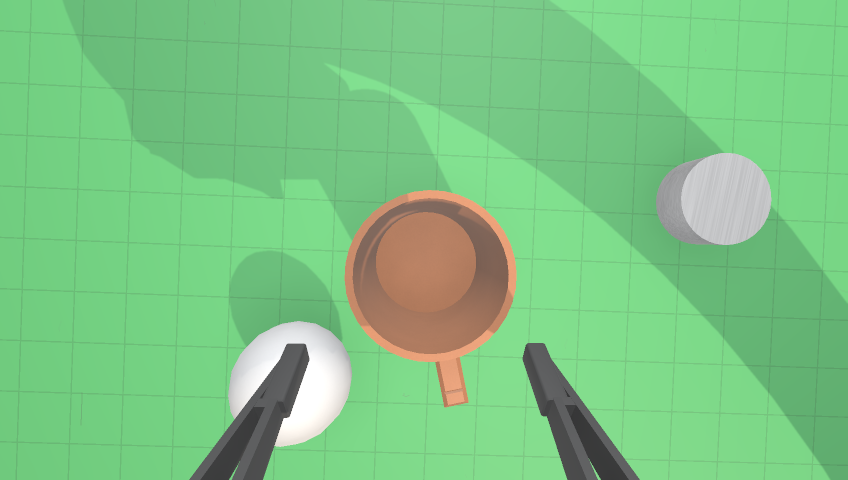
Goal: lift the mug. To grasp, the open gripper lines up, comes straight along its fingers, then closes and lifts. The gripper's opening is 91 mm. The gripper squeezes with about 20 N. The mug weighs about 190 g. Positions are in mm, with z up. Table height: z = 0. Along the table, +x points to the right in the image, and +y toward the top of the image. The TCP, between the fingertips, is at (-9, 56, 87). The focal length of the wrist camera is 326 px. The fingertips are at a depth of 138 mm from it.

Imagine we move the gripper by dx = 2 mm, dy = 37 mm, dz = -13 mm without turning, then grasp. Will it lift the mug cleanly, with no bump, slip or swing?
Yes.

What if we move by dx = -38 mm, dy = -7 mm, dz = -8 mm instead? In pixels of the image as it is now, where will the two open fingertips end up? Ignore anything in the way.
(229, 361) and (434, 360)

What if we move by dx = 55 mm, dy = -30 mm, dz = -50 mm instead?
(432, 373) and (589, 372)
